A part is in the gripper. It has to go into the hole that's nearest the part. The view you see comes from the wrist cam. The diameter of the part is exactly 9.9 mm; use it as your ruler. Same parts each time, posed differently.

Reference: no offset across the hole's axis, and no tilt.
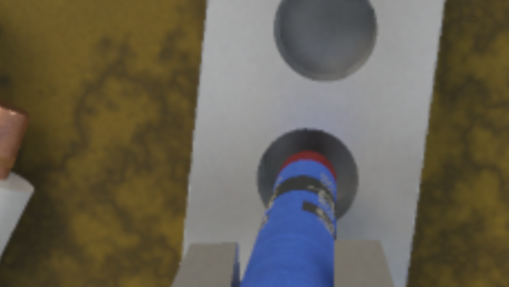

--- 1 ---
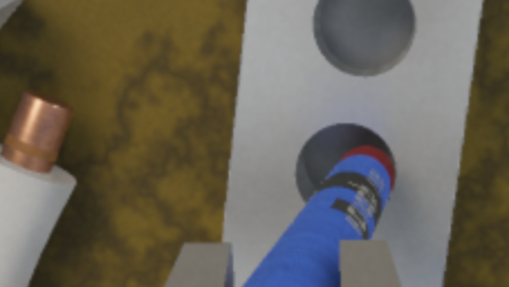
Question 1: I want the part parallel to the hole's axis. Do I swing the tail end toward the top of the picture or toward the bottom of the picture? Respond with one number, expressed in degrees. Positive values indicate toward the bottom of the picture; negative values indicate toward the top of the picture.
0
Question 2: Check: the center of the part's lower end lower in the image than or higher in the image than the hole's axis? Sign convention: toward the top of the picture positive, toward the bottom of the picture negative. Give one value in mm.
0.2
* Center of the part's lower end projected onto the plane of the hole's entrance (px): (366, 172)
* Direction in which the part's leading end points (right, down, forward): [0.09, -0.22, 0.97]
